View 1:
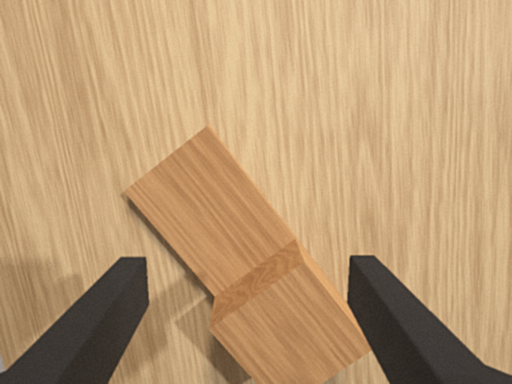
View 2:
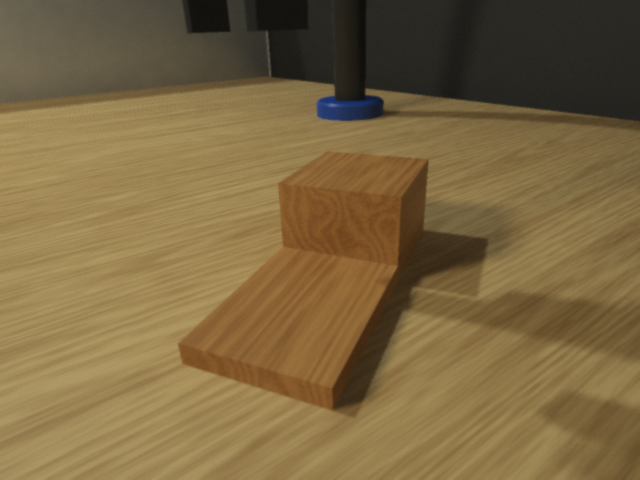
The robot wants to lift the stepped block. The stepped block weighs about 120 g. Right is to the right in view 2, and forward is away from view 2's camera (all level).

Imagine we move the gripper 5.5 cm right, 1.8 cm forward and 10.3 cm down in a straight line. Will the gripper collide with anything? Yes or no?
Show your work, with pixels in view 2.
Path of the gripper's tip: (237, 31) to (384, 268)
Height above the table: 10.7 cm to 0.4 cm
After 7.5 cm, a finger hits the stepped block at (294, 183).
Answer: Yes
